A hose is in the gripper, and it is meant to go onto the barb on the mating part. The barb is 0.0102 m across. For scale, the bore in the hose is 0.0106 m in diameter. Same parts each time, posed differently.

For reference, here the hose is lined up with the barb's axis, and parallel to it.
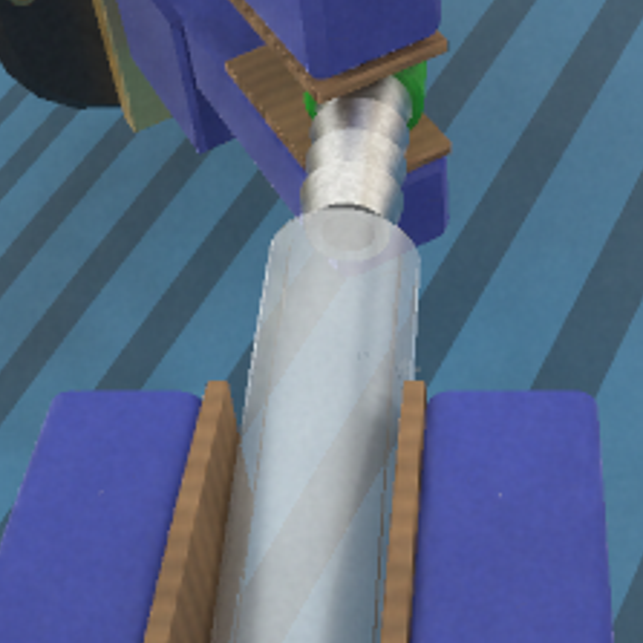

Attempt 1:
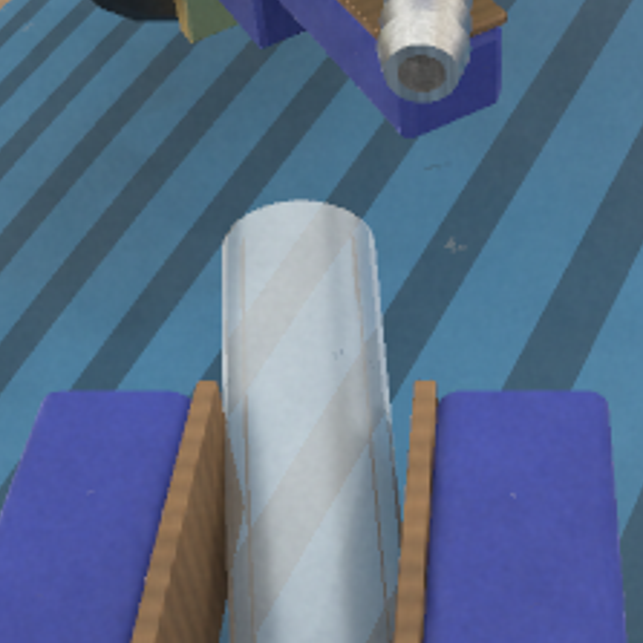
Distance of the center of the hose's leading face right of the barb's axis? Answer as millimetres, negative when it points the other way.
-10.0
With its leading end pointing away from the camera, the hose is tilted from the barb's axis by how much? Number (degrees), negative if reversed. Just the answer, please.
-4.2
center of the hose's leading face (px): (298, 248)
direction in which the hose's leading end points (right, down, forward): [-0.12, -0.85, 0.52]

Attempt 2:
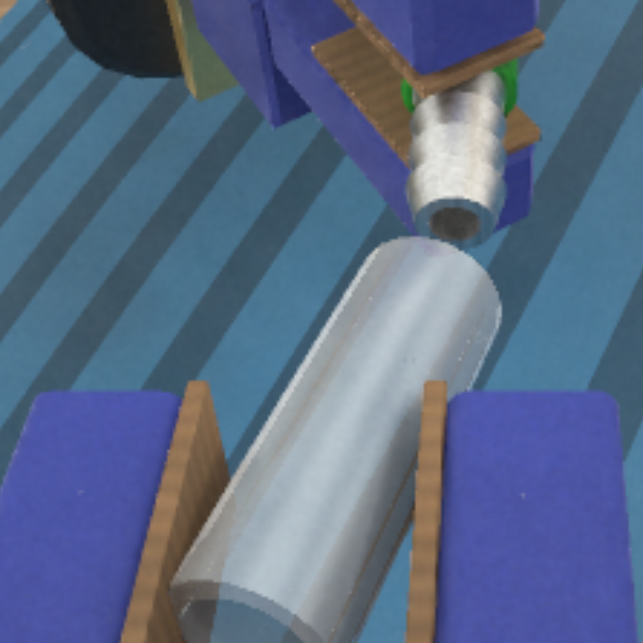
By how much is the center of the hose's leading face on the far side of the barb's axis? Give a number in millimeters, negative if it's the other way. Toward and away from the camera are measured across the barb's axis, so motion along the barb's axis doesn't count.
0.4
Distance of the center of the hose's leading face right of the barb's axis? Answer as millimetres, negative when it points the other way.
-2.0
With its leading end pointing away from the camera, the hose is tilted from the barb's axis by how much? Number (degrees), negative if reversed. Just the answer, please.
14.1
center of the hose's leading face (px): (430, 297)
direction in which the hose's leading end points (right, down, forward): [0.27, -0.63, 0.72]
